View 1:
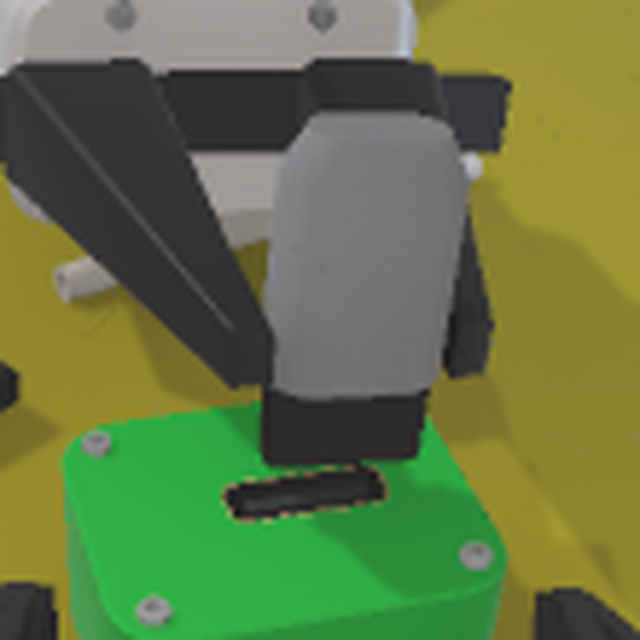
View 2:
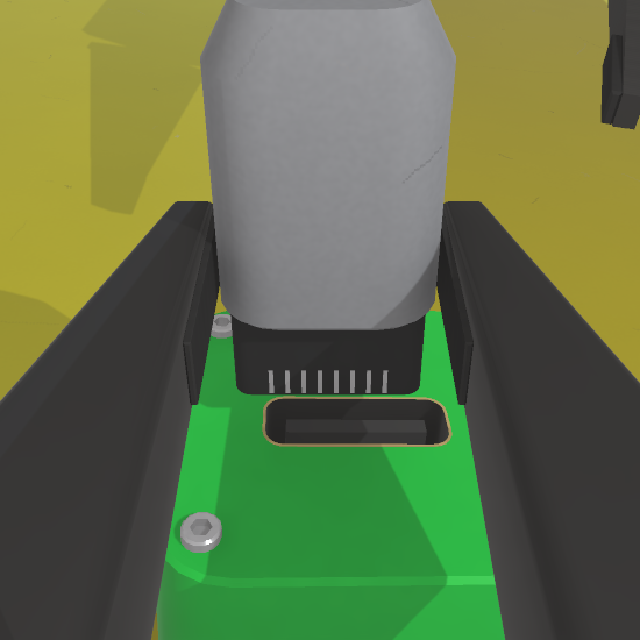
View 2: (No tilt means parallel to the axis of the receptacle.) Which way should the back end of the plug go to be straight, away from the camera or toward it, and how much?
Away from the camera, 4 degrees.

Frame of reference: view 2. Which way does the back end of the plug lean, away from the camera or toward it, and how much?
Toward the camera, 4 degrees.

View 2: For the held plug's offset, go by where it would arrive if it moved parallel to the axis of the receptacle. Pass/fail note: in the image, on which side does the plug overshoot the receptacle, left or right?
Left

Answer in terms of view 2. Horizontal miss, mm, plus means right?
-3.8 mm

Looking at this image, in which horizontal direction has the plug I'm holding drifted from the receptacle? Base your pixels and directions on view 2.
To the left.

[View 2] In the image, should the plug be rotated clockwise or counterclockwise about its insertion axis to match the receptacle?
counterclockwise

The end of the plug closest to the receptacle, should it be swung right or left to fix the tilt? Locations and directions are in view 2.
It should be swung left.

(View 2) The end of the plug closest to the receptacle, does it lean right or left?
It leans right.

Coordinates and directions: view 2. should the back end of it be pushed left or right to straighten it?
right
